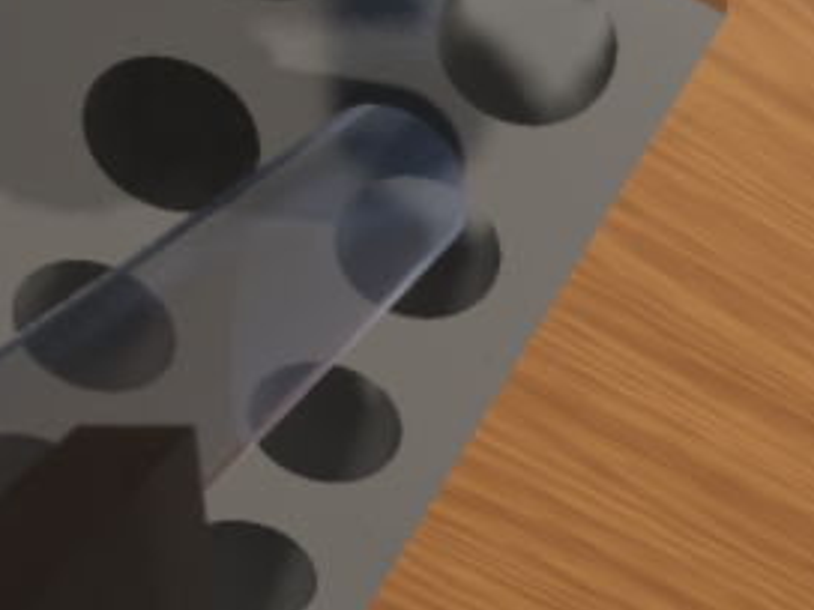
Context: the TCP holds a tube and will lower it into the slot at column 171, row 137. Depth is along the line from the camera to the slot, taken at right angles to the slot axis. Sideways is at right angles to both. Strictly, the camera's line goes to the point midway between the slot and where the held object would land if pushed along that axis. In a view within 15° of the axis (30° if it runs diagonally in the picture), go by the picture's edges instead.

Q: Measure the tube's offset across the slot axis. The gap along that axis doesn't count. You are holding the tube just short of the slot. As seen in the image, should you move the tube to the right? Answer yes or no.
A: No
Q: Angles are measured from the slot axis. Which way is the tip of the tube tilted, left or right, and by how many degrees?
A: Right, 14 degrees
